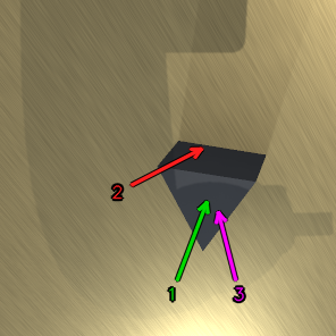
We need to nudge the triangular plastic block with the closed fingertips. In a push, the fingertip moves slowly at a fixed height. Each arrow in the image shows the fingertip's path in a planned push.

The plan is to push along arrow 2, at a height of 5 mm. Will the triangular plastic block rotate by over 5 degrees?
Yes
